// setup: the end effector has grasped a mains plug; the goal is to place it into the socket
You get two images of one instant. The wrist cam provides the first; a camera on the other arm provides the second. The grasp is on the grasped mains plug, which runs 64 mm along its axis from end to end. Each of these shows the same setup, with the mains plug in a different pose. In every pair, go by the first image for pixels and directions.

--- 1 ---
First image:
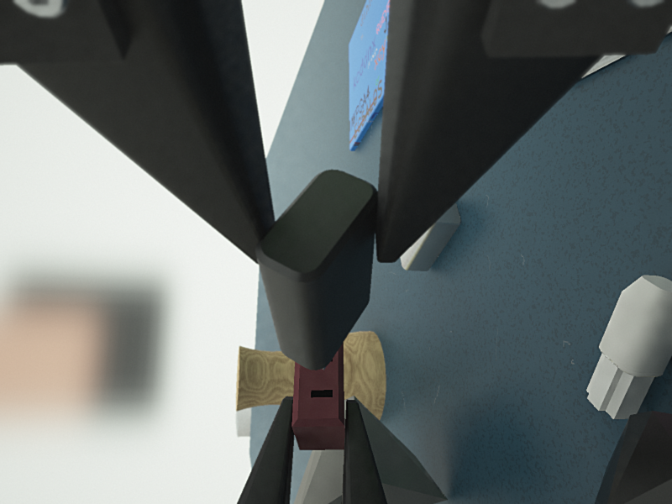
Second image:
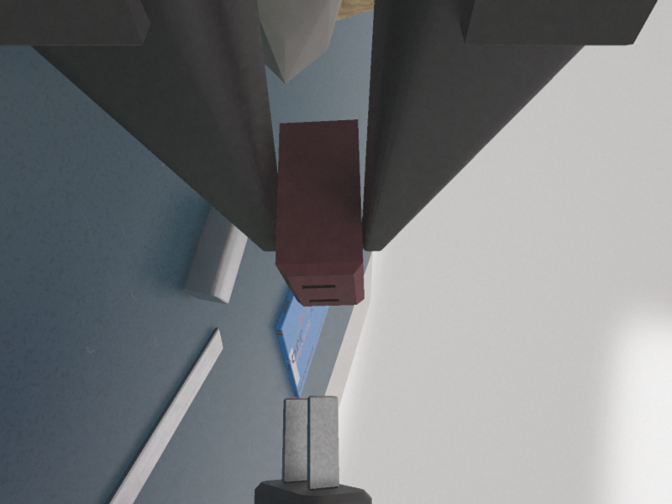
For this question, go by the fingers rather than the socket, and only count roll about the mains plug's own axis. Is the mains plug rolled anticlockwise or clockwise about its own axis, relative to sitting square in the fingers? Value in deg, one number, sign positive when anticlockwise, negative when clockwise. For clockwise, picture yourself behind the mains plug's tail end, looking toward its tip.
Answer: -32

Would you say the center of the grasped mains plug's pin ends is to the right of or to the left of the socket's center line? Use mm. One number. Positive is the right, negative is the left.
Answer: 2.8

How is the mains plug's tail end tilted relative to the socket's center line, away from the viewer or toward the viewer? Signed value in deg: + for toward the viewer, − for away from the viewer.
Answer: -1

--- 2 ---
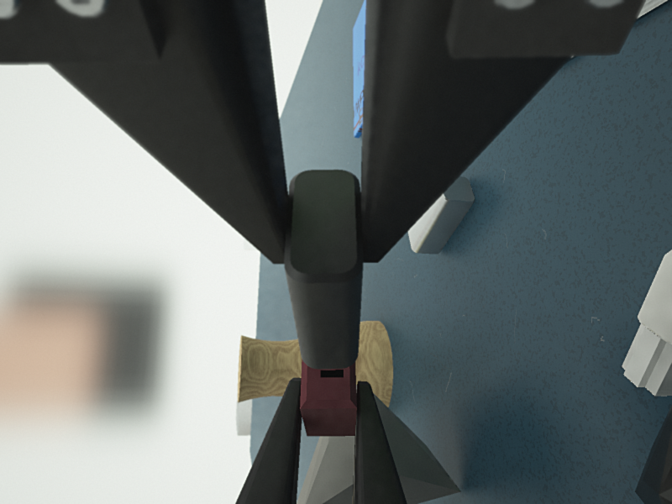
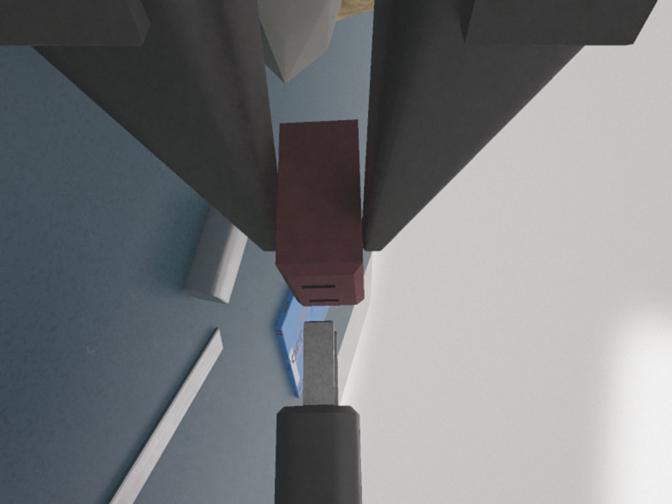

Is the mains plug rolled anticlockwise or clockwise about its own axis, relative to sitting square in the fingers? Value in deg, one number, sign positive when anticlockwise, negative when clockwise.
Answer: 0

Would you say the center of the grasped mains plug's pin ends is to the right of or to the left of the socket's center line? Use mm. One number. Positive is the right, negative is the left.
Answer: 0.0

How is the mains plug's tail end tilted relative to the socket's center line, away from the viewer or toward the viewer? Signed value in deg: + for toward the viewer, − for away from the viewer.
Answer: 0

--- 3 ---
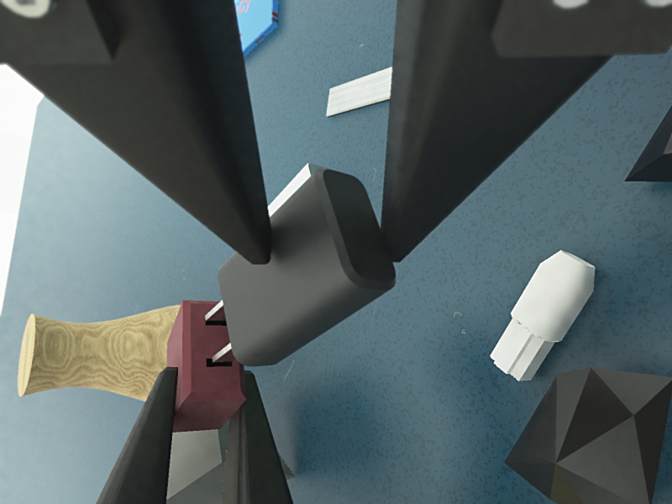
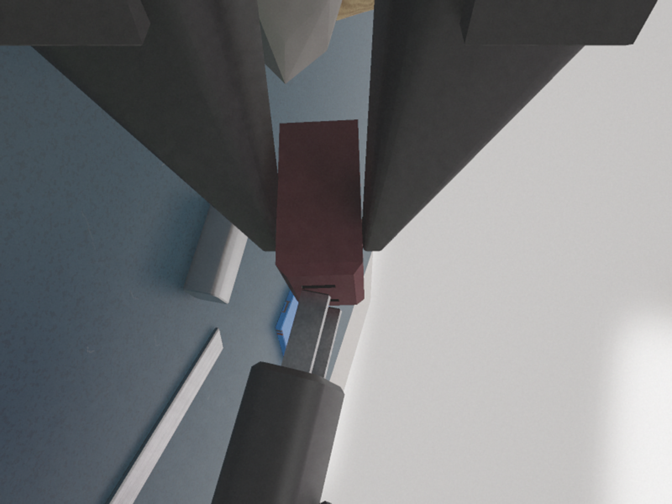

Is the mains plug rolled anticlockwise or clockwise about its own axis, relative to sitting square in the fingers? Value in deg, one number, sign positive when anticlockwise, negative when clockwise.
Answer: 20

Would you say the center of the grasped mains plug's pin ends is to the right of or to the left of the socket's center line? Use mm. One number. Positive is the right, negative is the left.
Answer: -0.5

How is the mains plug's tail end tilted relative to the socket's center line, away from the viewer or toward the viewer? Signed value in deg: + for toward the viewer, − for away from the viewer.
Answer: -8
